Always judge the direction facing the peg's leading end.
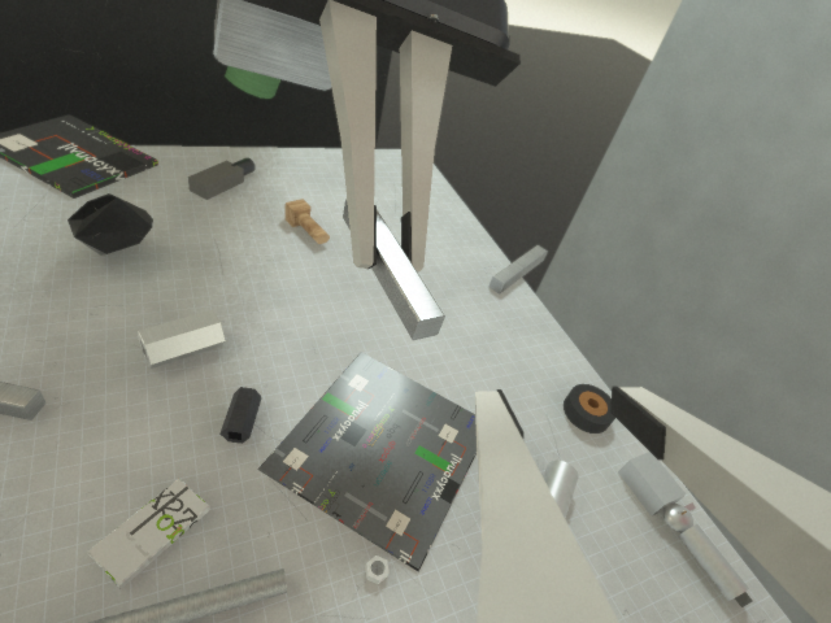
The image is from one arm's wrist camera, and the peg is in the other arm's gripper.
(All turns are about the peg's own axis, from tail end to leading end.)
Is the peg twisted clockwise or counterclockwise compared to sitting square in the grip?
counterclockwise
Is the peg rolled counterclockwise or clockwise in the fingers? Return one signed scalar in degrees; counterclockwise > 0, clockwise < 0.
10
